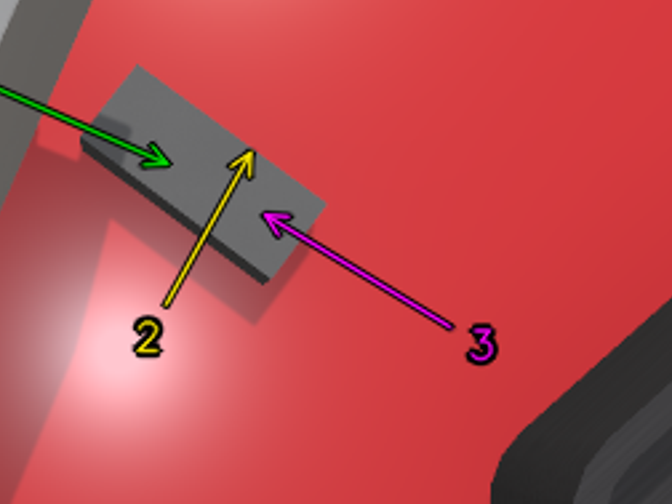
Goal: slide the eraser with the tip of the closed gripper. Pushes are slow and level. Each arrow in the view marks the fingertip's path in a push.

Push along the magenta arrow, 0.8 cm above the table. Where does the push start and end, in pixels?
From (450, 327) to (265, 214)

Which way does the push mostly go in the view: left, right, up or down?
left

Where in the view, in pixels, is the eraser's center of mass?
(200, 175)

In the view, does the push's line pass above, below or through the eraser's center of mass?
Through it

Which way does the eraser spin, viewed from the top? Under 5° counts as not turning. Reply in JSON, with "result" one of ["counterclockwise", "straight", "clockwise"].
{"result": "straight"}
